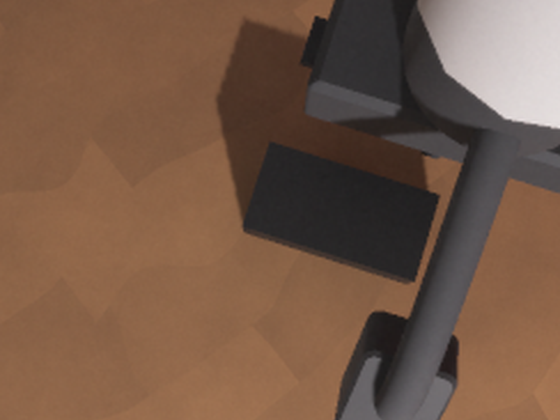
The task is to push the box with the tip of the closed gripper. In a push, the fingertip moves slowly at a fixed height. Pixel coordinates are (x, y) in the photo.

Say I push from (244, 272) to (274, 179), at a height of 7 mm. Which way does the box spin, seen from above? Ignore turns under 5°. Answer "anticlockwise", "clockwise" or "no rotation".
clockwise
